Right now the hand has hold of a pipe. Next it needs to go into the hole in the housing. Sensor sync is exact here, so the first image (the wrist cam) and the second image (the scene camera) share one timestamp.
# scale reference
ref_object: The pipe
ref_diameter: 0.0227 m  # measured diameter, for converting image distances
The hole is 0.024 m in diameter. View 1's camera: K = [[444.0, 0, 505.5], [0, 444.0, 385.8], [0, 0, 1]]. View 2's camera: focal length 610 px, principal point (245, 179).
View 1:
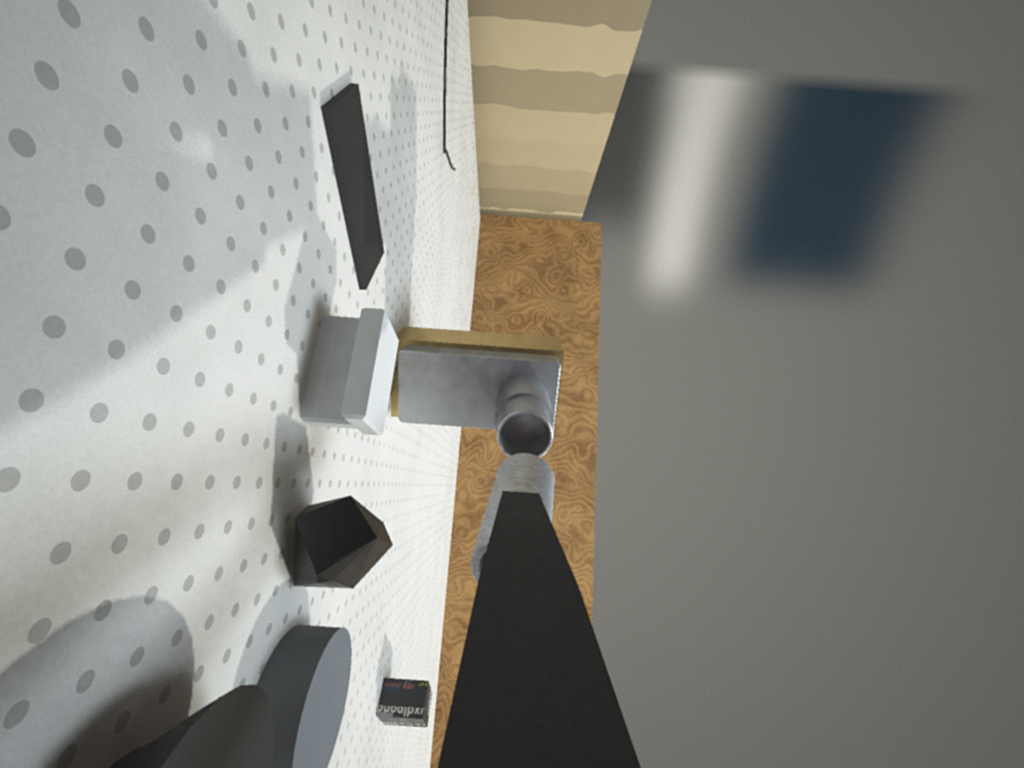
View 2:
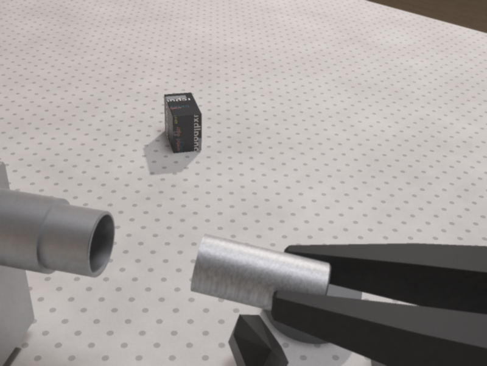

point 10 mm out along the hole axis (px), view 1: (525, 445)
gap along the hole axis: 39.3 mm
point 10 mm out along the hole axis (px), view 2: (126, 248)
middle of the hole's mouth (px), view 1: (524, 436)
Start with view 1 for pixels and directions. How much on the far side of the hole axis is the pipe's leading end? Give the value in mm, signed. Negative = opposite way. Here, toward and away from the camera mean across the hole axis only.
0.3
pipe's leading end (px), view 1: (525, 479)
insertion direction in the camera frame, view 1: [0.02, -0.31, 0.95]
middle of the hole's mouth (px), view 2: (102, 244)
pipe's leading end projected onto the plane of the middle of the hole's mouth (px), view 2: (102, 245)
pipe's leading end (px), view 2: (198, 262)
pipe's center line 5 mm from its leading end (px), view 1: (524, 486)
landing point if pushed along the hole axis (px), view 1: (523, 437)
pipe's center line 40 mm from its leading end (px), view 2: (299, 286)
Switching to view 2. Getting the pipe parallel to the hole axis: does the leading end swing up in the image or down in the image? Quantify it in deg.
down, 4 degrees
